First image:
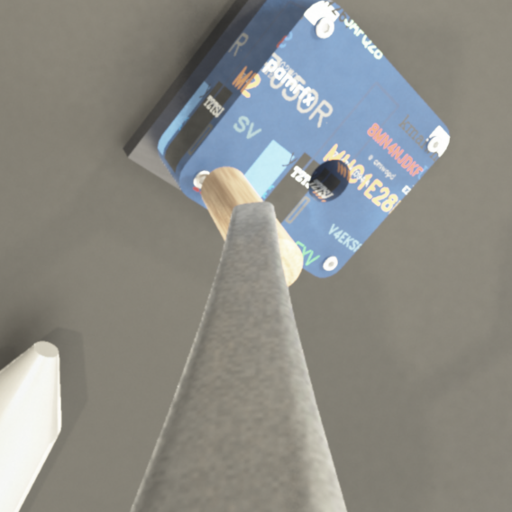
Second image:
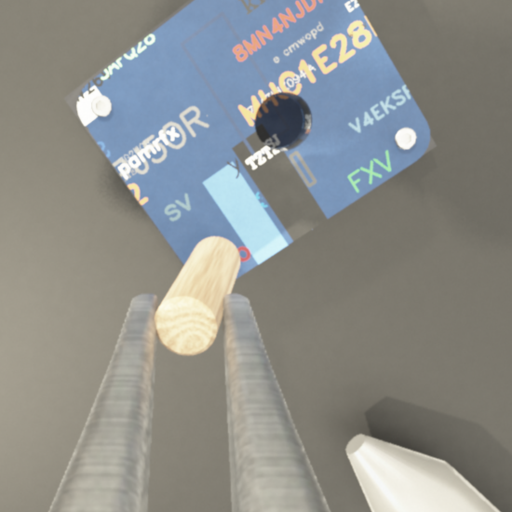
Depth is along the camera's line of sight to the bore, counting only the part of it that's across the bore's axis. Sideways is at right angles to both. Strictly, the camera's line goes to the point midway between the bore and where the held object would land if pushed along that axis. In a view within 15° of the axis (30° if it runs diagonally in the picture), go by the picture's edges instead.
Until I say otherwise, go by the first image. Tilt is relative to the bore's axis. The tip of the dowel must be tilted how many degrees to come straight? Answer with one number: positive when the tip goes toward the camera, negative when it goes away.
+9°
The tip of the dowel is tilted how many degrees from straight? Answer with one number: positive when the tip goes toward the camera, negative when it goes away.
-9°
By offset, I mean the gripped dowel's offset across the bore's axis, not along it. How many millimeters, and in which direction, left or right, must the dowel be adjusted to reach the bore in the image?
19 mm, right
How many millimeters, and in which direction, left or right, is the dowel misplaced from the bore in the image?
19 mm, left
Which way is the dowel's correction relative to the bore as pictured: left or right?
Right
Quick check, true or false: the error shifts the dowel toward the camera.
True
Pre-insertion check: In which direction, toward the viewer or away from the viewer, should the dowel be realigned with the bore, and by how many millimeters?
Away from the viewer, 26 mm
